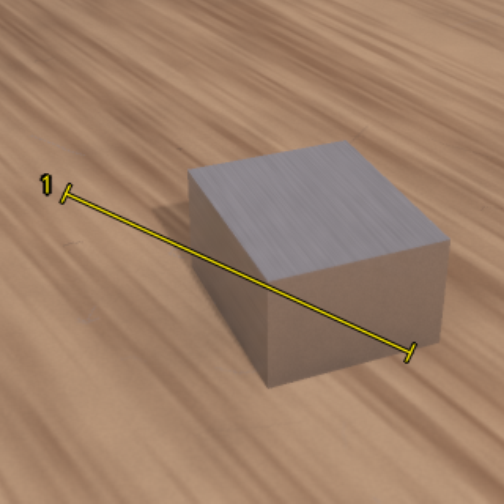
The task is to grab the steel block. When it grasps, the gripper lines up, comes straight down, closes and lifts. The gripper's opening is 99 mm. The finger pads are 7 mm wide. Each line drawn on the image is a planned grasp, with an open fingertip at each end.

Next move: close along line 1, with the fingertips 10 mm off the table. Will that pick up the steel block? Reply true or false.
false
